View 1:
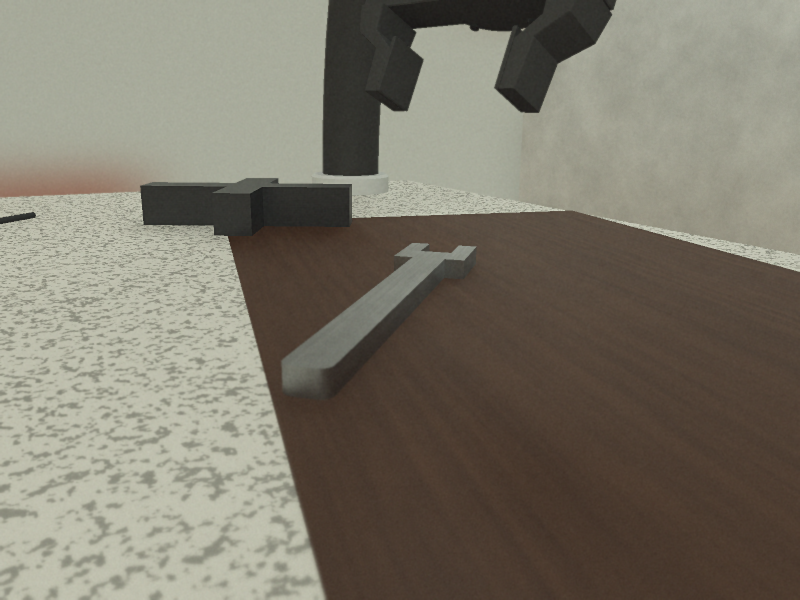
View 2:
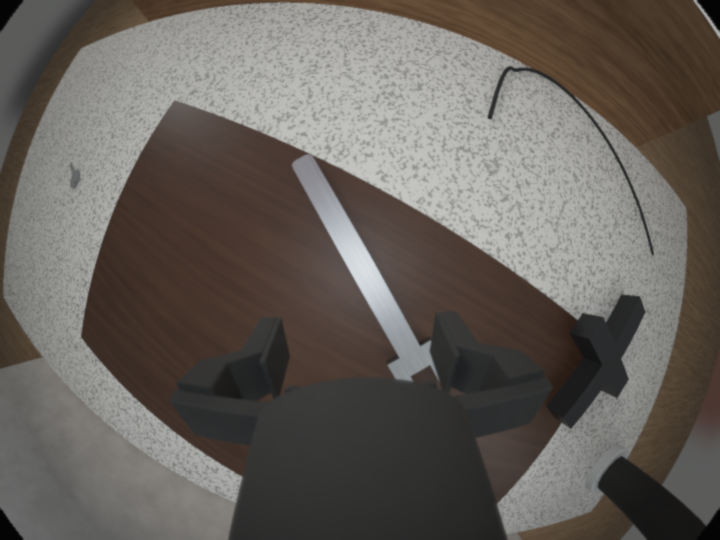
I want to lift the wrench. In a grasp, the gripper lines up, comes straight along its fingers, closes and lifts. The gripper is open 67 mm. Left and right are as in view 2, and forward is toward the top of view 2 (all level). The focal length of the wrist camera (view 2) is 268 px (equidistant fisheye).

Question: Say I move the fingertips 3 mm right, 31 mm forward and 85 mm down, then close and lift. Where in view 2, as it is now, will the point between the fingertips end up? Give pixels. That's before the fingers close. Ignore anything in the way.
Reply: (362, 268)

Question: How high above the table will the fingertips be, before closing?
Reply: 11 mm

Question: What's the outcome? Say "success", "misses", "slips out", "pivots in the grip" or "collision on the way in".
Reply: slips out
